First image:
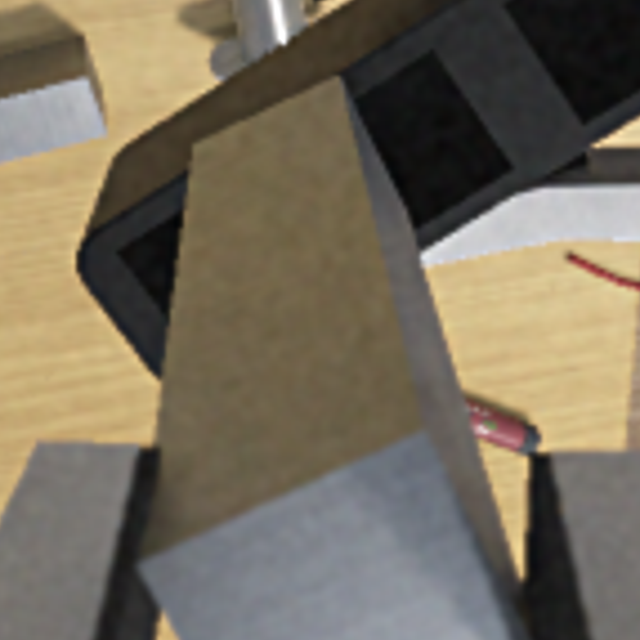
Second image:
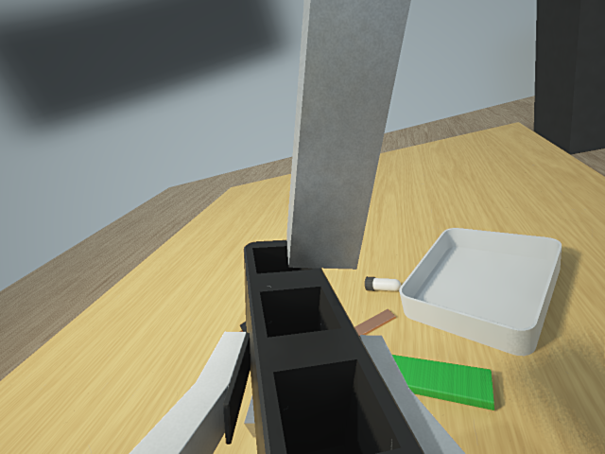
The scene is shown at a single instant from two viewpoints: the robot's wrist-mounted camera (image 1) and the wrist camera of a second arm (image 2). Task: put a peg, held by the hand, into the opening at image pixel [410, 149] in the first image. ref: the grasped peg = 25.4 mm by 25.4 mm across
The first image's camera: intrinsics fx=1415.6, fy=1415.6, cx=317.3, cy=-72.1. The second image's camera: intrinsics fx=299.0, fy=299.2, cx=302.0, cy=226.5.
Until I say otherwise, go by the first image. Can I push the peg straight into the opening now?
Not yet. Swing the peg's rear end 3° left and 3° away from the camera, pivoting on its tip. Roll it 8° counterclockwise, as seen from its rear end. Move the peg 18.2 mm right and 2.8 mm away from the camera. Then push it straight in.

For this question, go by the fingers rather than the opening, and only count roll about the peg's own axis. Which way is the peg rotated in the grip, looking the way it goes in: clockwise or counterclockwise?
counterclockwise

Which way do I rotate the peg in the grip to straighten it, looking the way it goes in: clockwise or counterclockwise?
clockwise
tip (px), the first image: (301, 179)
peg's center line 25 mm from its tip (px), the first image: (307, 237)
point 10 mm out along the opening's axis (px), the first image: (414, 171)
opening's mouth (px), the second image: (297, 308)
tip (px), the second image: (318, 250)
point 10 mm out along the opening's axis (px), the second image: (298, 285)
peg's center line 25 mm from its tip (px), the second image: (326, 192)
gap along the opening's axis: 16.1 mm
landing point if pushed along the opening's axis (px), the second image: (316, 284)
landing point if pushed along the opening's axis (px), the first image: (301, 143)
